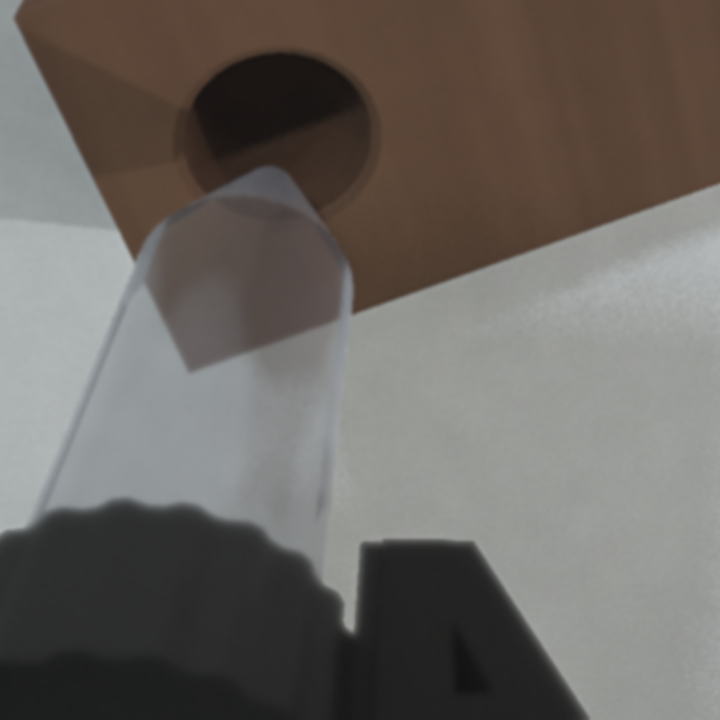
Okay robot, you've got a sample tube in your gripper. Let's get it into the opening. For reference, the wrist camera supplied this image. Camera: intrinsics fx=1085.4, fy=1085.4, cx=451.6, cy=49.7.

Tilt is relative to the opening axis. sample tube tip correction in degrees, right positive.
-10

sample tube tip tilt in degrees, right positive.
10
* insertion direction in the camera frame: [-0.19, -0.37, 0.91]
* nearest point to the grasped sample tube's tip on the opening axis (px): (282, 176)
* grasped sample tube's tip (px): (270, 186)

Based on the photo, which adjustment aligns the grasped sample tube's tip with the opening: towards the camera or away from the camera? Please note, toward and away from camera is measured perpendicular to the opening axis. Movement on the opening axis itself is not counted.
towards

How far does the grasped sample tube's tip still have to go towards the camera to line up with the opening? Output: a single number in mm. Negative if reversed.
+0.7
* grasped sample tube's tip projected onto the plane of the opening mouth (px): (267, 152)
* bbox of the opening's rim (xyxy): [182, 56, 372, 224]
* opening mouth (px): (279, 143)
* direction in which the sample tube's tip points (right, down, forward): [-0.02, -0.41, 0.91]
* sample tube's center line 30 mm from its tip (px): (183, 528)

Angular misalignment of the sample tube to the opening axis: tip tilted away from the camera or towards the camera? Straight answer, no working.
towards

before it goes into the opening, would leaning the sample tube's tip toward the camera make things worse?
yes
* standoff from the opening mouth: 5.3 mm
